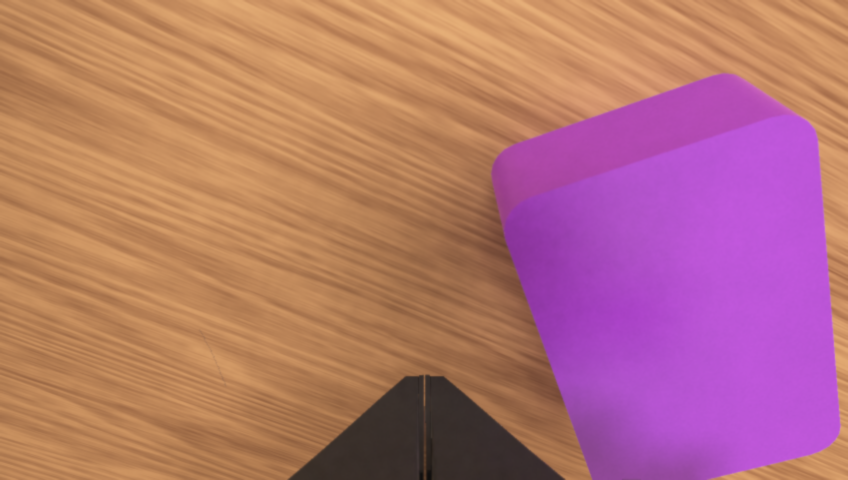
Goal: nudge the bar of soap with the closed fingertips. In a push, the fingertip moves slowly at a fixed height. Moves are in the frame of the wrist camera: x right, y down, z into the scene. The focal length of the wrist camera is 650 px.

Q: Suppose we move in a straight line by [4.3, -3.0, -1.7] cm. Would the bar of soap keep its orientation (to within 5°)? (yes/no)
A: no

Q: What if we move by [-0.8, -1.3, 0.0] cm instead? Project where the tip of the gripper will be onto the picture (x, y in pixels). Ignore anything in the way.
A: [392, 328]

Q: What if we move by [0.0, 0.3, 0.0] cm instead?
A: [424, 395]

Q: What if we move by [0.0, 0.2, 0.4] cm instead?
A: [424, 388]
